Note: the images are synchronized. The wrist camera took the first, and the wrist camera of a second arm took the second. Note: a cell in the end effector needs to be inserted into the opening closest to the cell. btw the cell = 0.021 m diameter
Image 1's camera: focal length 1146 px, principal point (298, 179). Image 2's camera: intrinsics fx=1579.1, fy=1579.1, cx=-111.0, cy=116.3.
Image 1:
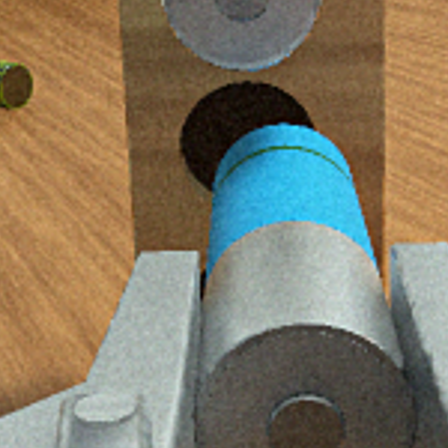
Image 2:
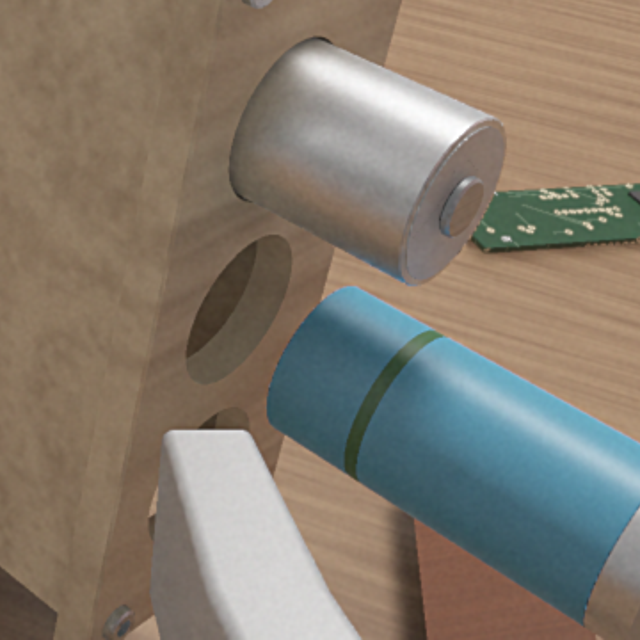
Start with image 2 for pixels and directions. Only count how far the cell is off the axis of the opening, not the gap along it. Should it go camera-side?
Yes.
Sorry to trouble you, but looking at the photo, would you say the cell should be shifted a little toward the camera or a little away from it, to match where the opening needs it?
toward
